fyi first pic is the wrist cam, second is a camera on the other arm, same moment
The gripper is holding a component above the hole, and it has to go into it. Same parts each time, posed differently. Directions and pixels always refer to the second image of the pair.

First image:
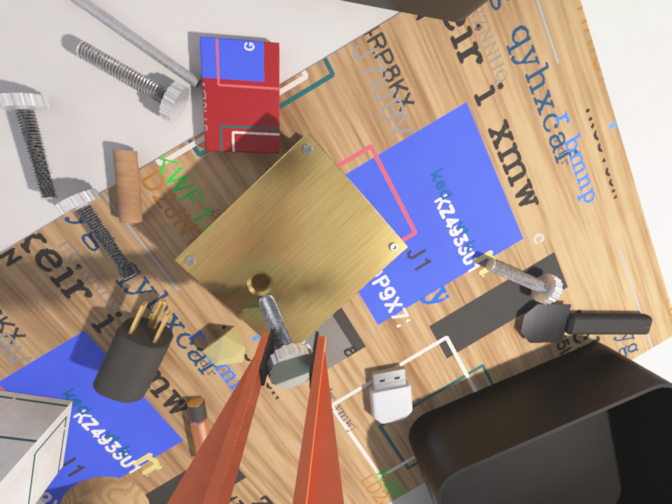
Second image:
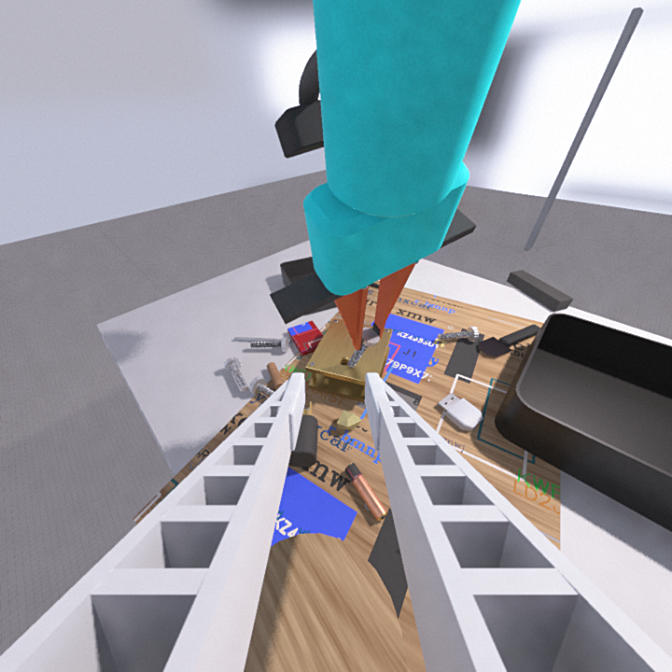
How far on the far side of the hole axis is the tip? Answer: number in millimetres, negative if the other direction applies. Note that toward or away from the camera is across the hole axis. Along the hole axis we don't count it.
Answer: -6.2
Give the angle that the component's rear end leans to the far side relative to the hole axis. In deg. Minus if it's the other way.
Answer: -6

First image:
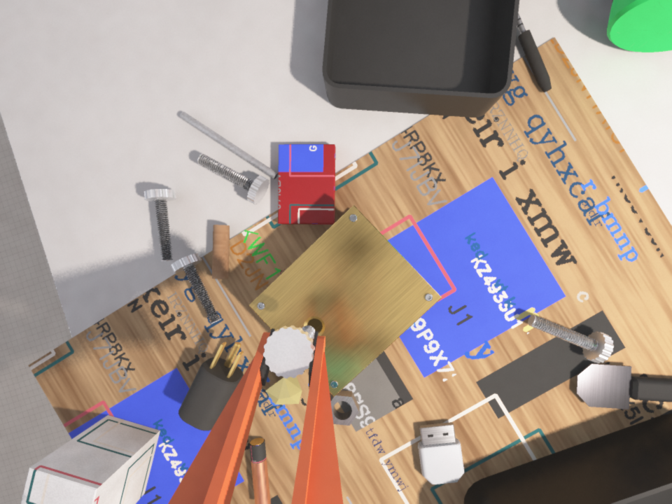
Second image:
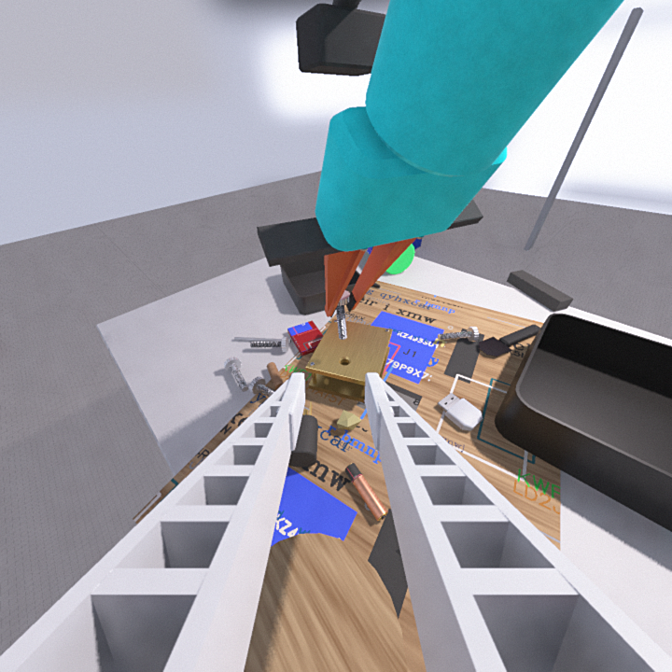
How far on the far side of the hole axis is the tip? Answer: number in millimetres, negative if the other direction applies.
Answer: +3.3
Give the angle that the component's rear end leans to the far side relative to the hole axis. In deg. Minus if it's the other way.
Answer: +3

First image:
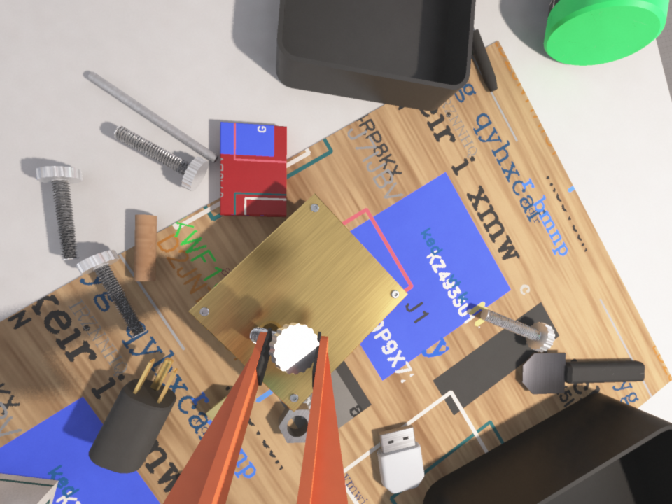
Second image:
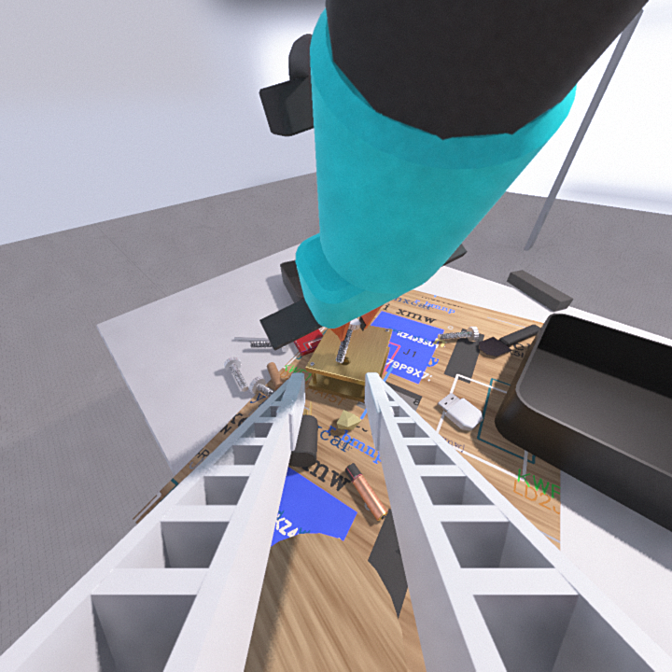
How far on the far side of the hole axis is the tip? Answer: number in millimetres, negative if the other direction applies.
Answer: -2.8
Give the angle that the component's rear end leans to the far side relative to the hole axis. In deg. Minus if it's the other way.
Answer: +14

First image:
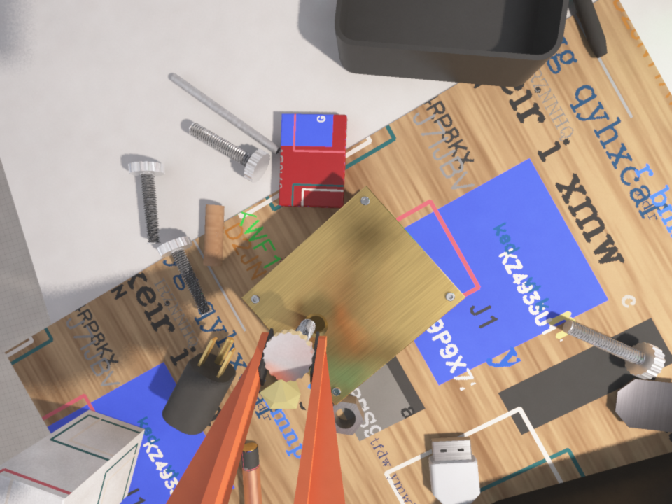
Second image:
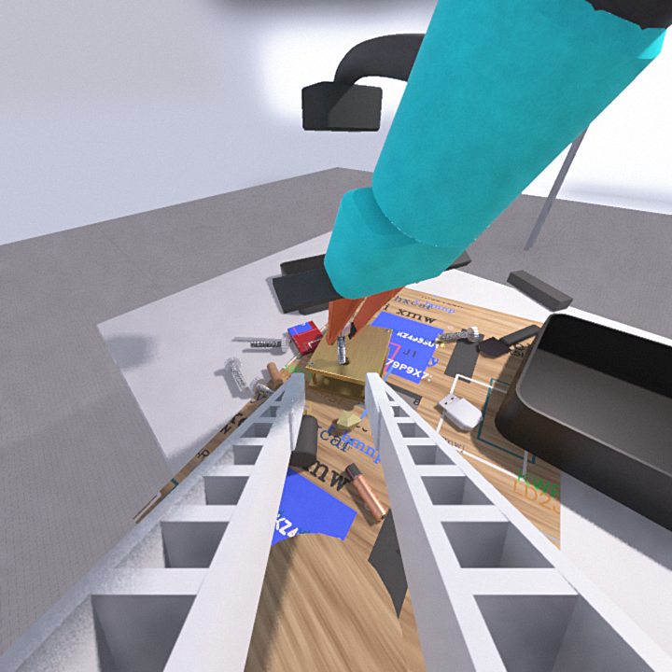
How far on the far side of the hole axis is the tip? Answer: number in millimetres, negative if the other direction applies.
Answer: -1.9
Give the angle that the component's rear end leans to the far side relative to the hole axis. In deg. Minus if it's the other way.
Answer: 0

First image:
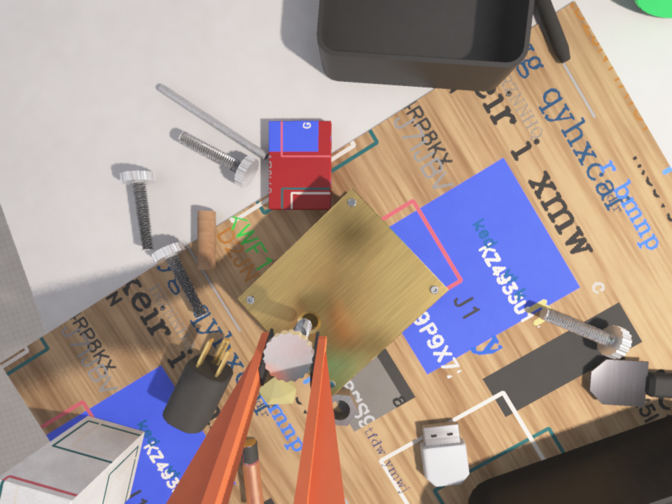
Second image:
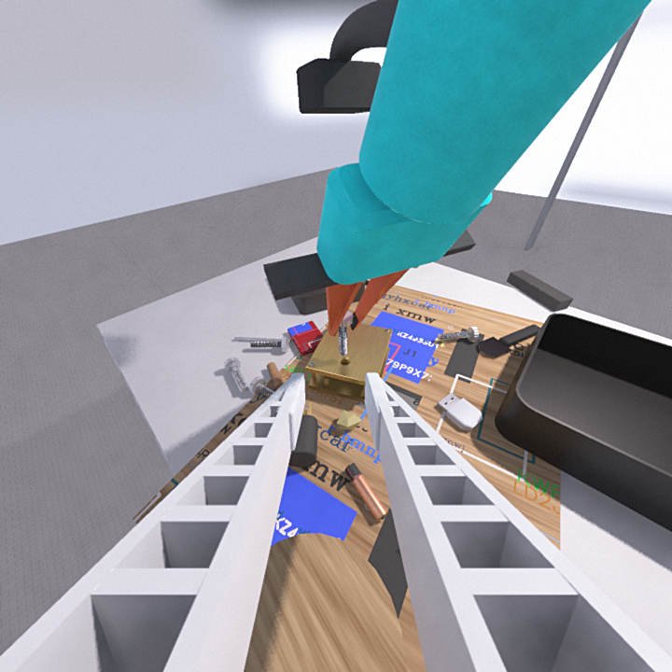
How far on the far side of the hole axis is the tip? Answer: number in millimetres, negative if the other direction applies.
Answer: +0.4
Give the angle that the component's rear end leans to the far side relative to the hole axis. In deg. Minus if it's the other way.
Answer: 0
